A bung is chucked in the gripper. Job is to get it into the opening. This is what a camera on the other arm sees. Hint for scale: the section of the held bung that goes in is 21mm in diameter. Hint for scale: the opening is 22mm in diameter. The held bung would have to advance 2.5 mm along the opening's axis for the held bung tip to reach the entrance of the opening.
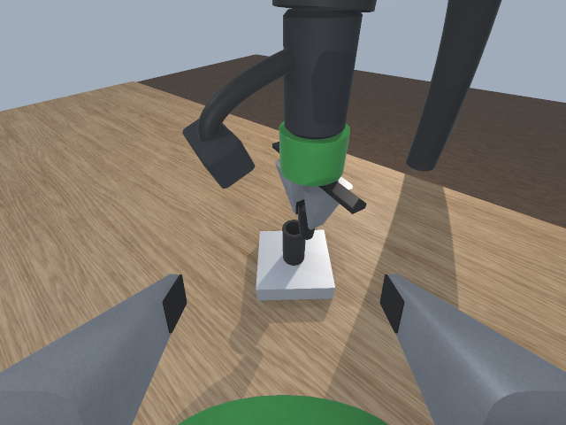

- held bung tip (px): [306, 234]
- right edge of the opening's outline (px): [303, 228]
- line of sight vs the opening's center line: 43.9°
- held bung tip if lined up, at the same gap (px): [294, 226]
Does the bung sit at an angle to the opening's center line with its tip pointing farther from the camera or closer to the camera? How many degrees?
0.3° closer
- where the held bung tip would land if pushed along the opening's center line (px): [306, 236]
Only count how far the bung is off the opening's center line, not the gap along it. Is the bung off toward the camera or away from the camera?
toward the camera
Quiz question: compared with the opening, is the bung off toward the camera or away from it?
Toward it
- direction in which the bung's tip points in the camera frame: [0.01, 0.75, 0.66]
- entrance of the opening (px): [294, 228]
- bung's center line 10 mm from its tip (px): [306, 228]
